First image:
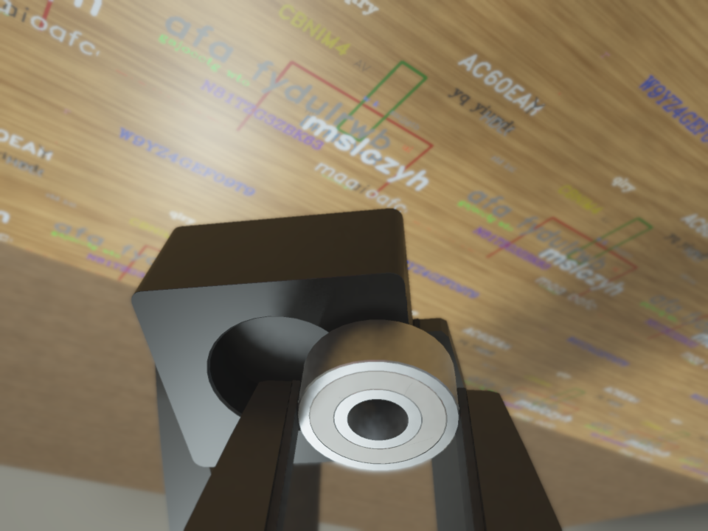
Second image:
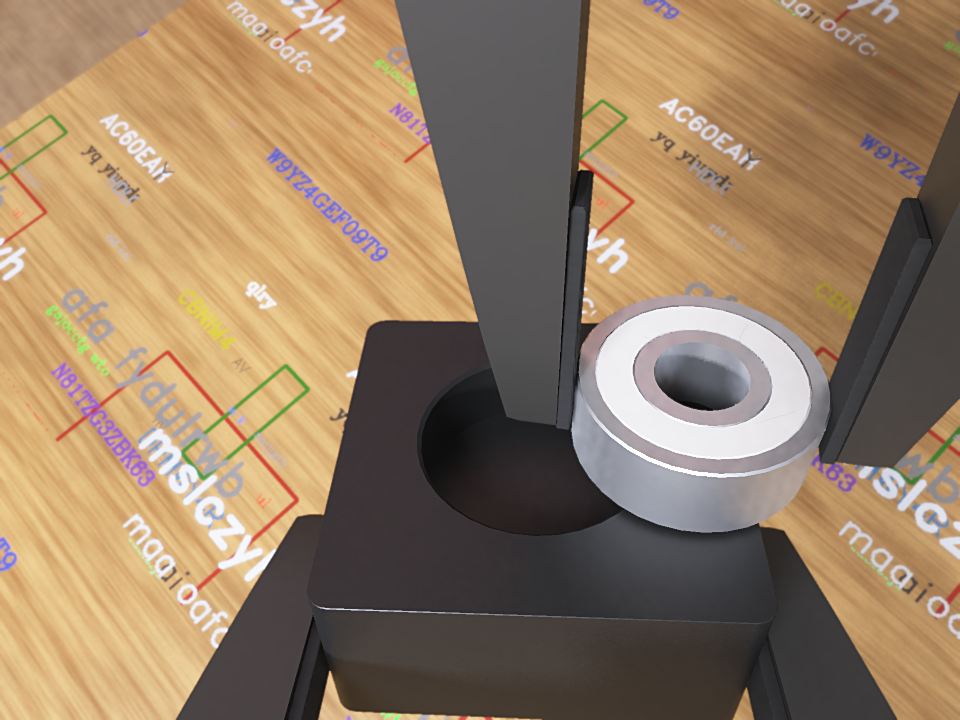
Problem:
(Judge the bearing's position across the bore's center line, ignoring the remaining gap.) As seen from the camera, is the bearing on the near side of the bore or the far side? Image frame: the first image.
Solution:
near
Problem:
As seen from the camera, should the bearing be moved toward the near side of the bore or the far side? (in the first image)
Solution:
far
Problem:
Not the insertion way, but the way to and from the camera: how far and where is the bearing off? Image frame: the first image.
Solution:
5.1 mm too close to the camera
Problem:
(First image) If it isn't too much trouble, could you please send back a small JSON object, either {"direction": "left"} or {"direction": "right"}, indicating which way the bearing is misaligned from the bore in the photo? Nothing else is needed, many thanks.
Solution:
{"direction": "right"}
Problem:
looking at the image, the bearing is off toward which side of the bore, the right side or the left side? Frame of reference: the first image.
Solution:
the right side
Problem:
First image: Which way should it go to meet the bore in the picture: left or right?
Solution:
Left
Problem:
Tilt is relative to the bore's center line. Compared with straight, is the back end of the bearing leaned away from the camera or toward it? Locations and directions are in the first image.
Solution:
Away from the camera
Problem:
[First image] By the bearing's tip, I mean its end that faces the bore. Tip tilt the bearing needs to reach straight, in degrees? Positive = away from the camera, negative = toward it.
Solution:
+2°
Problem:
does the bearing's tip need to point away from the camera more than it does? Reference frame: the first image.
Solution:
yes
